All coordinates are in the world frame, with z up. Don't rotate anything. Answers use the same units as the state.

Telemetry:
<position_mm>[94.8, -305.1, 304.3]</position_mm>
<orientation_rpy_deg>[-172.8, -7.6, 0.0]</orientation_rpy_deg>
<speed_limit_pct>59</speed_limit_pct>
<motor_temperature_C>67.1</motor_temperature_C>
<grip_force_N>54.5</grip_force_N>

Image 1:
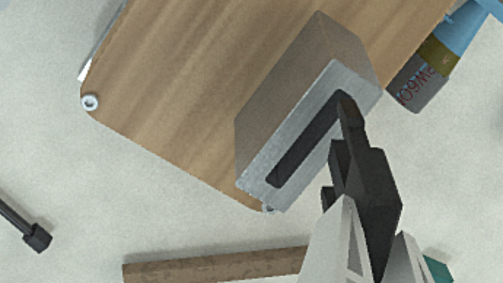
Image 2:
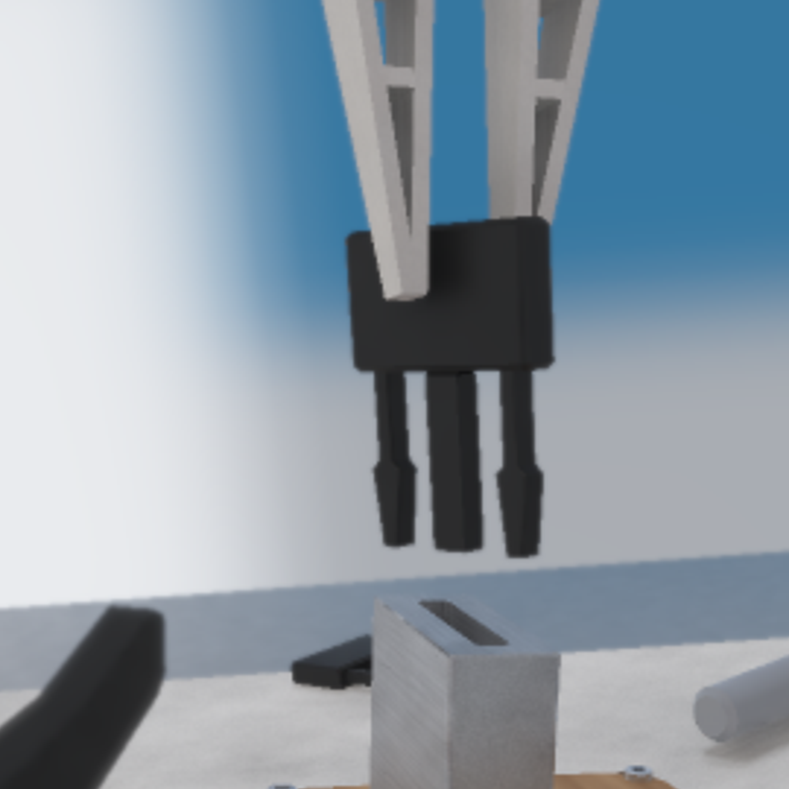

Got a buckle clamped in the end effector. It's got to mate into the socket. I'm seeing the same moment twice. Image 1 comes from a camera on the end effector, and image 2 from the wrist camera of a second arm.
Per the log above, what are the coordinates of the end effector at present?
[94.8, -305.1, 304.3]
